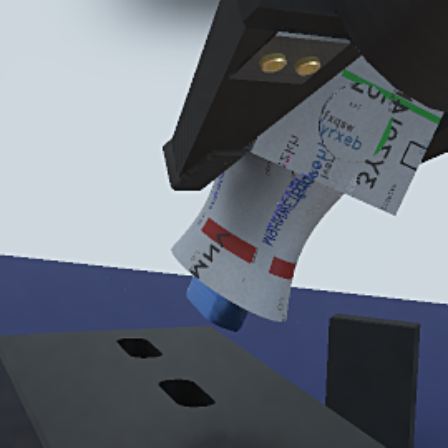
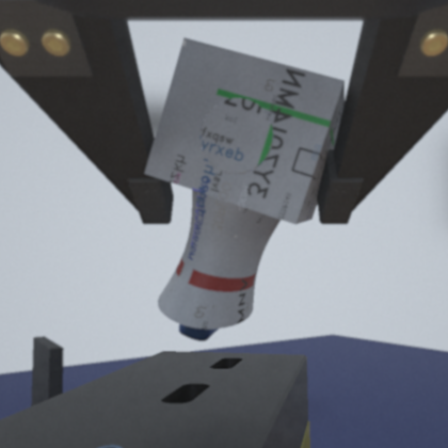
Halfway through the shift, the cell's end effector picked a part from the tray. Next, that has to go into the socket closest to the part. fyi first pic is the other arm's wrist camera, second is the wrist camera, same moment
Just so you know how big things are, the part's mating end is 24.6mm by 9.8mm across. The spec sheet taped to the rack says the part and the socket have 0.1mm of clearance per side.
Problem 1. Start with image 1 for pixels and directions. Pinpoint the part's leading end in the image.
(211, 313)
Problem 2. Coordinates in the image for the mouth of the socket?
(185, 392)
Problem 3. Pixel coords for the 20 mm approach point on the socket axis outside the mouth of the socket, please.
(188, 316)
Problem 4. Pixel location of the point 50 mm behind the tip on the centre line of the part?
(292, 137)
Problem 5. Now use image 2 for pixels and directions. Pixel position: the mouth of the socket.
(186, 392)
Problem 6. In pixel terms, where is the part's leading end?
(201, 327)
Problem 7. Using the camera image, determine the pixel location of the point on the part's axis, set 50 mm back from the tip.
(248, 178)
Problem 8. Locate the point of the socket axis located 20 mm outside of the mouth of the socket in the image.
(186, 330)
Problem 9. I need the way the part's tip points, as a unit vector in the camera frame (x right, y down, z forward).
[-0.31, 0.94, 0.12]
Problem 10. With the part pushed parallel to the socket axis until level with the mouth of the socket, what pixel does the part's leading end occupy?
(201, 394)
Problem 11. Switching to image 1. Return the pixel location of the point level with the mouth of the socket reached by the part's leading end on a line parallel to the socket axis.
(208, 392)
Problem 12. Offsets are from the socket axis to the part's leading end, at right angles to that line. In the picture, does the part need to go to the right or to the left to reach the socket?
It needs to go to the left.
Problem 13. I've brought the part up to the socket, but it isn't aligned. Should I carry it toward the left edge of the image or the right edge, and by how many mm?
The left edge, 5.8 mm
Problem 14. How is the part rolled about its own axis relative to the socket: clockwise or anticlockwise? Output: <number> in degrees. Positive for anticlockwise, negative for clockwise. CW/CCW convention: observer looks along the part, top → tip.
1.7
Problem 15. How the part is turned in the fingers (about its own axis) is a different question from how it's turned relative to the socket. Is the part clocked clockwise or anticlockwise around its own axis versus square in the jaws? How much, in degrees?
clockwise, 13.3°
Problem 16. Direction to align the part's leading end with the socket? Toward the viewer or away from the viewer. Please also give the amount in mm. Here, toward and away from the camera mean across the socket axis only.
toward, 0.2 mm
